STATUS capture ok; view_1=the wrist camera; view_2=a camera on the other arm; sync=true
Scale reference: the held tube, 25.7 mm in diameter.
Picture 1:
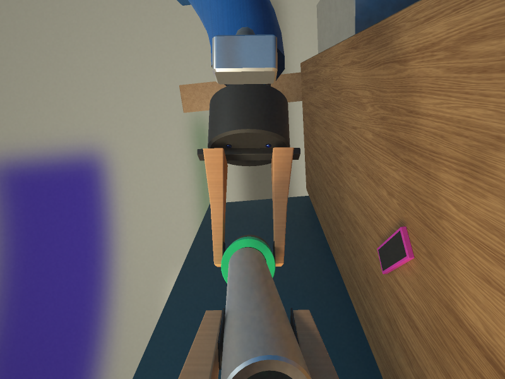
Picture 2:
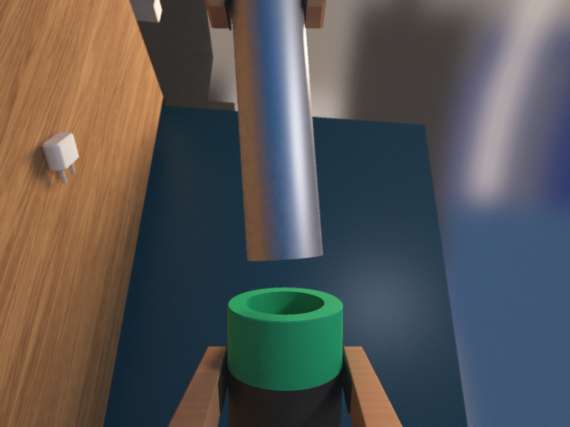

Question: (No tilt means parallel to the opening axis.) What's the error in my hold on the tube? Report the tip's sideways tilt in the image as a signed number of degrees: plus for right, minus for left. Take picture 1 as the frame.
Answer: -4°
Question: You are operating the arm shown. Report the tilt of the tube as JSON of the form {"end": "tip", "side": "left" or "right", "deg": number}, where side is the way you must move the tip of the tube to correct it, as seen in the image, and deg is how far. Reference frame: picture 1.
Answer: {"end": "tip", "side": "right", "deg": 4}
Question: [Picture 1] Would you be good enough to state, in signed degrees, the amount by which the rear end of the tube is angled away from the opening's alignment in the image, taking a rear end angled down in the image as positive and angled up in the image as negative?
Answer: +7°
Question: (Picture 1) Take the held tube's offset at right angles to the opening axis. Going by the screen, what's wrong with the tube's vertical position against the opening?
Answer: It's high
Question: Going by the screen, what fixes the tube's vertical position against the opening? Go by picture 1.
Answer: Bring it lower
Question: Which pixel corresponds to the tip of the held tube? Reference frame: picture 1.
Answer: [247, 266]
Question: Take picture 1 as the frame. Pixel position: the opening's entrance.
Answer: [248, 265]
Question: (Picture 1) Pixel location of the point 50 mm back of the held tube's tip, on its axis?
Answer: [251, 292]
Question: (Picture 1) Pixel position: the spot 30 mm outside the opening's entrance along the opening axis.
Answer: [246, 273]
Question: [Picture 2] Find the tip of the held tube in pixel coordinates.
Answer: [285, 257]
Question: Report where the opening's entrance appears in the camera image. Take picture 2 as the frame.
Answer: [284, 301]
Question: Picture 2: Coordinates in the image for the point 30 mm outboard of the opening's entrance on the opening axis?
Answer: [284, 216]
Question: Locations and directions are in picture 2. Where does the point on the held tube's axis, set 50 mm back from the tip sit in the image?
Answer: [275, 114]
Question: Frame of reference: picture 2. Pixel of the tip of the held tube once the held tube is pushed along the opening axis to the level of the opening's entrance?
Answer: [285, 303]
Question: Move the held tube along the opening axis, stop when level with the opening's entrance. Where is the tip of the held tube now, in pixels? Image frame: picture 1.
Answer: [248, 262]
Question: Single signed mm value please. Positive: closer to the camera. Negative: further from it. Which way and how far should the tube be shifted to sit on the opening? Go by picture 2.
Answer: -2
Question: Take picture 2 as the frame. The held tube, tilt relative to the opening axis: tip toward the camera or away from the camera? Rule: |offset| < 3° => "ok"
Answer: toward
